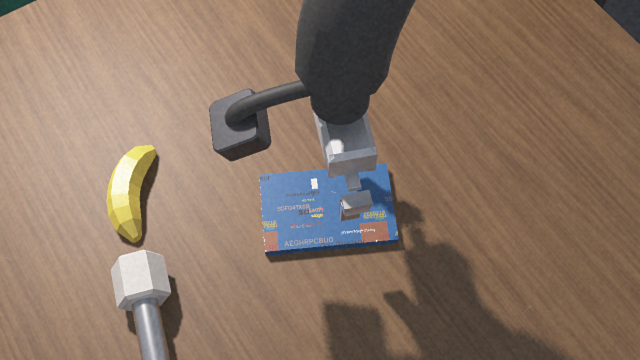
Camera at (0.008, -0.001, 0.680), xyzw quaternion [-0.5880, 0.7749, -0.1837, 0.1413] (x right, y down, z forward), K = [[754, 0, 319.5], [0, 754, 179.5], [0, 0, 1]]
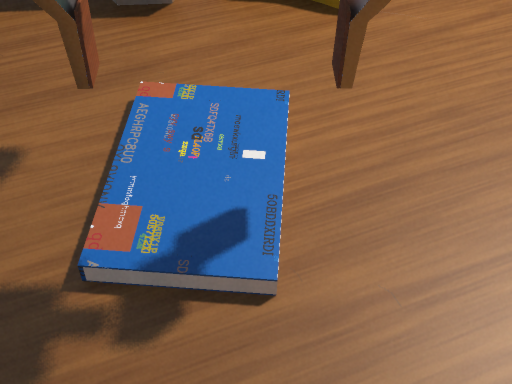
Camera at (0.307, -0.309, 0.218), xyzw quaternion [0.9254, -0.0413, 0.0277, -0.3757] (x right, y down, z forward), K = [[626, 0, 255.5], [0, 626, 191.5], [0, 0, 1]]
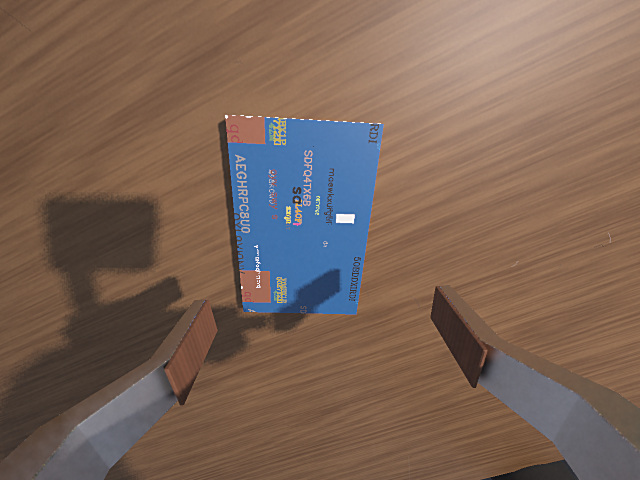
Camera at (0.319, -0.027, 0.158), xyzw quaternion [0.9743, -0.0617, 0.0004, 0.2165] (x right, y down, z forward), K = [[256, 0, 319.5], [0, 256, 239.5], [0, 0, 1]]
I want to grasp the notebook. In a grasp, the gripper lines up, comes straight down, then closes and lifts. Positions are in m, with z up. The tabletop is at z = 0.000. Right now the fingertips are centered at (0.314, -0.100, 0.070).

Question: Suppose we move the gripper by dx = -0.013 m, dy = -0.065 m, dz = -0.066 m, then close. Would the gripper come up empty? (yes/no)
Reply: yes

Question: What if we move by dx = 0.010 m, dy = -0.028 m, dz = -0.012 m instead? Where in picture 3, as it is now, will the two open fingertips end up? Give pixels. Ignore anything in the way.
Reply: (256, 338) and (438, 327)

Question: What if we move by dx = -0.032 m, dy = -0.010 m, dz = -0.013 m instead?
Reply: (165, 321) and (355, 309)

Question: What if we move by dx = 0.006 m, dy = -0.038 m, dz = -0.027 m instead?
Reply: (257, 332) and (418, 322)

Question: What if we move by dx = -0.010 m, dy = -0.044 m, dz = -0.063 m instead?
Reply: (248, 304) and (378, 296)

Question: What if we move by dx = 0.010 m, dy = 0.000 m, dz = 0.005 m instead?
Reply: (233, 321) and (463, 307)

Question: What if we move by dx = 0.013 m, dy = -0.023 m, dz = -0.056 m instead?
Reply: (272, 281) and (414, 273)

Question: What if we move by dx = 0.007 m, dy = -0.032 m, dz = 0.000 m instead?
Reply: (246, 364) and (442, 352)
